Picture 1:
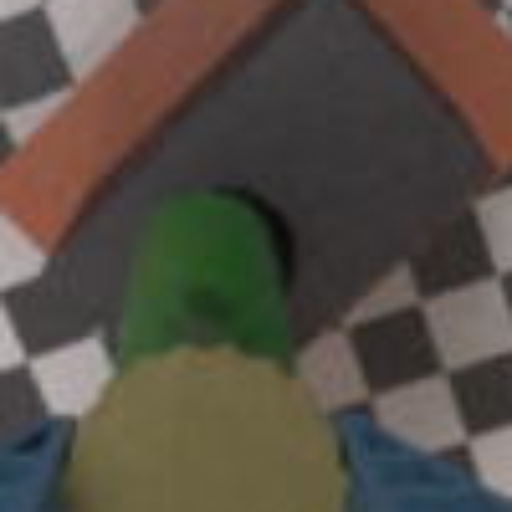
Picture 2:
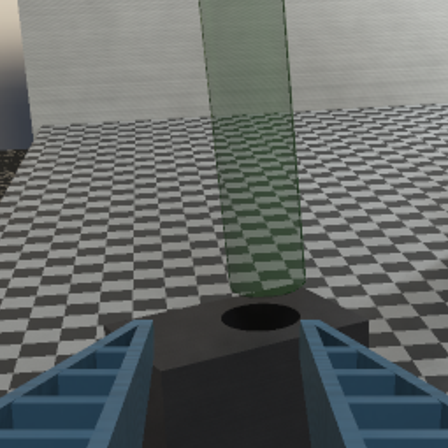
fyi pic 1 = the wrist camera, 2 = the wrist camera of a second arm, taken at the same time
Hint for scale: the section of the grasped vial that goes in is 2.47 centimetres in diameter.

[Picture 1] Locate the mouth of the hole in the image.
x=227, y=257

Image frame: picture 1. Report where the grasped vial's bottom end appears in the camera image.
x=204, y=259

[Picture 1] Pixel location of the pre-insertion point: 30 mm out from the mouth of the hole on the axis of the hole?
x=220, y=305

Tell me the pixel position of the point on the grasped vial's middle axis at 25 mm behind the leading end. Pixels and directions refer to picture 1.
x=204, y=296

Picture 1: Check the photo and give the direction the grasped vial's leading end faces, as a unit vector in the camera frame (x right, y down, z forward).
[0.00, -0.37, 0.93]

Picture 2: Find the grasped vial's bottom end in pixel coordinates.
x=268, y=285

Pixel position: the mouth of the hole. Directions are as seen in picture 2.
x=260, y=316

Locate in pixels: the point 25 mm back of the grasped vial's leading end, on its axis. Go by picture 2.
x=261, y=210

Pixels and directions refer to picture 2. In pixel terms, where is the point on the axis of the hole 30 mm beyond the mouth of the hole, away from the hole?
x=257, y=228

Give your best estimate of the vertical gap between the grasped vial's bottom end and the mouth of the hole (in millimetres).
12.0

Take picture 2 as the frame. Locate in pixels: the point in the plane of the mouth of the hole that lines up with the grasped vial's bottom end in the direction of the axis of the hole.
x=268, y=320

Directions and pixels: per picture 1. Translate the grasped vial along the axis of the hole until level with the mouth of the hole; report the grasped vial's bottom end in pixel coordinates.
x=208, y=242

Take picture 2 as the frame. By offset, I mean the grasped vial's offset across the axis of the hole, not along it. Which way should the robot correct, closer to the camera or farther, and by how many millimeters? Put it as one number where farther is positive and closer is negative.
+3.7 mm

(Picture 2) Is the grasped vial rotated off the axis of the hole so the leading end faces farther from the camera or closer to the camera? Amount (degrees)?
1 deg farther

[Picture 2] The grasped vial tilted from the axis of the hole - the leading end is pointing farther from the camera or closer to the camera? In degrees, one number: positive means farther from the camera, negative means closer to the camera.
1

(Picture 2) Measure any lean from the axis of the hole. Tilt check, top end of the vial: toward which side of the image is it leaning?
Left

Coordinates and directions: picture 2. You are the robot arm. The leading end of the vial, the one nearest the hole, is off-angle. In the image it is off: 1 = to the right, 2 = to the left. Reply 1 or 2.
1
